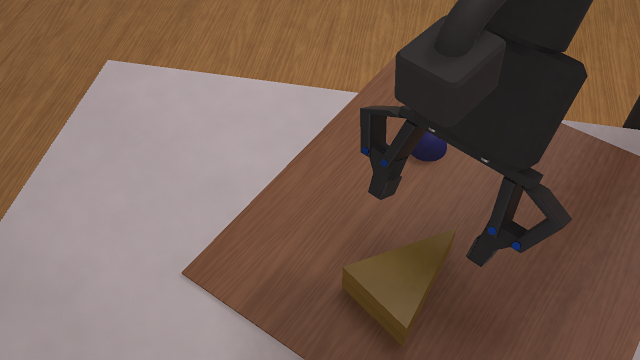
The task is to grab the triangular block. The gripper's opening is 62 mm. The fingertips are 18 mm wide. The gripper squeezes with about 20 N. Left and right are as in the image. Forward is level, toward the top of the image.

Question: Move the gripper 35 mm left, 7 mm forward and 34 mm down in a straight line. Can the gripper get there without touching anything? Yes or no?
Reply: No
